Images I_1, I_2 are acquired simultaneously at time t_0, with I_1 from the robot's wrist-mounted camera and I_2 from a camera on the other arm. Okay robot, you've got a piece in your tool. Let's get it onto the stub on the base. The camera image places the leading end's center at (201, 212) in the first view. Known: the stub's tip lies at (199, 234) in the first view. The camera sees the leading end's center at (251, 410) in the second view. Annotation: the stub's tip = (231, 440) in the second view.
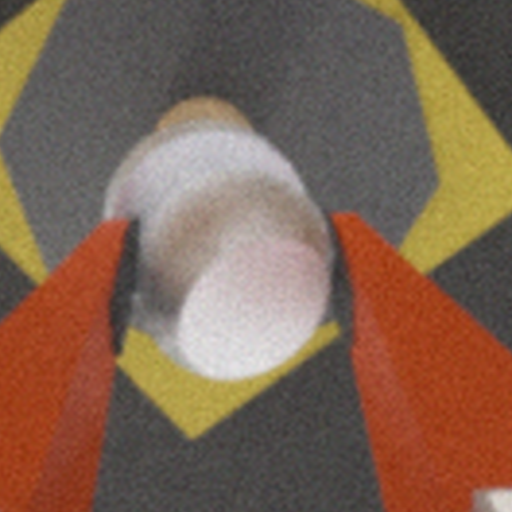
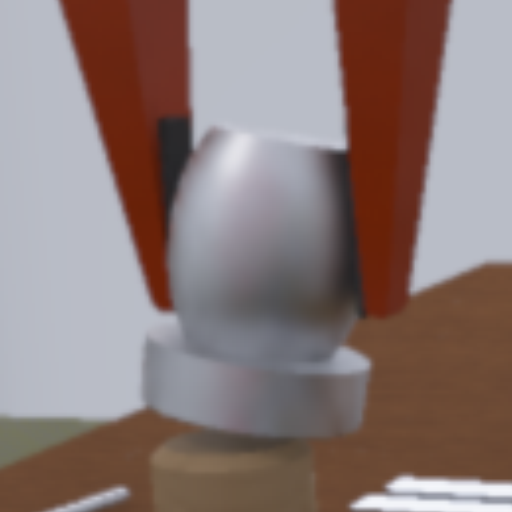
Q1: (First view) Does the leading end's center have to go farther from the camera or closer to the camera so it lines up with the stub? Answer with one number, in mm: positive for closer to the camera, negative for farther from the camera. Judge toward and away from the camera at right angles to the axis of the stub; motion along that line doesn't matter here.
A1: -5.6
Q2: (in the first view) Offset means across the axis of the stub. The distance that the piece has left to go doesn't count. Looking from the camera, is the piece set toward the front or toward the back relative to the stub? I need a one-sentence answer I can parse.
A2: It is set toward the front.
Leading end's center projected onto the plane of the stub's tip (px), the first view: (202, 204)
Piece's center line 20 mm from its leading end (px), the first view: (224, 252)
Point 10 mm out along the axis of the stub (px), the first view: (197, 258)
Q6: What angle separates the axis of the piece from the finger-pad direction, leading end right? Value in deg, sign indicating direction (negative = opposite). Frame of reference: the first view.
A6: -10.9
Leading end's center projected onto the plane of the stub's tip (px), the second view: (253, 432)
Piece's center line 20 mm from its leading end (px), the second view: (268, 279)
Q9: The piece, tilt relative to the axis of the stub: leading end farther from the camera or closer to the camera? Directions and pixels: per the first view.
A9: Farther
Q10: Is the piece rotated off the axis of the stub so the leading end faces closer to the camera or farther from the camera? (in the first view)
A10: Farther
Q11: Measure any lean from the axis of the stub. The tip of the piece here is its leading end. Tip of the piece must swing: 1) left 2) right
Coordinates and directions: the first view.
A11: 2
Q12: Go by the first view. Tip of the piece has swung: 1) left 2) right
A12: 1
